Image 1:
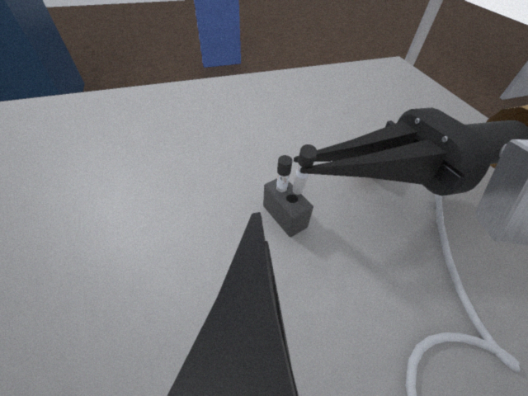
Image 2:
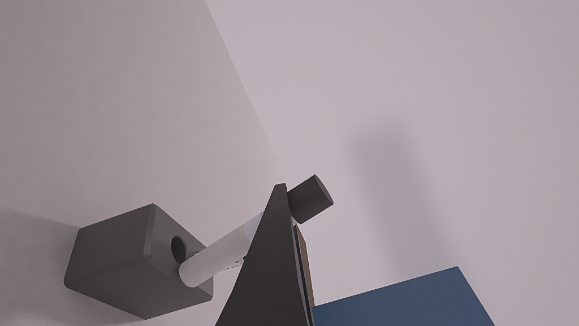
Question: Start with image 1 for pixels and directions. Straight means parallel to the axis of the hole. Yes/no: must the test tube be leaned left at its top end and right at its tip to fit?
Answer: yes
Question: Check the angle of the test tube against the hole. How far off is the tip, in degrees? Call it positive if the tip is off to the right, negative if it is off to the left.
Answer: -2°
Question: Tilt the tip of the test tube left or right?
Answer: Right
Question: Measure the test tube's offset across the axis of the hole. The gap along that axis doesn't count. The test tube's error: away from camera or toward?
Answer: Away from the camera.
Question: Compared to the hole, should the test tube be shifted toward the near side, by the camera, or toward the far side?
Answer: Toward the near side, 10.4 mm.
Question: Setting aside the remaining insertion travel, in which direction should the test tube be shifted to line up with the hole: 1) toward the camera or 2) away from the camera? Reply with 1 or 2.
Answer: 1
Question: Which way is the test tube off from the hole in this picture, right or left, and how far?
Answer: Right, 3.8 mm
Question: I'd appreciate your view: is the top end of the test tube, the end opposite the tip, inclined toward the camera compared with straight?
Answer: Yes
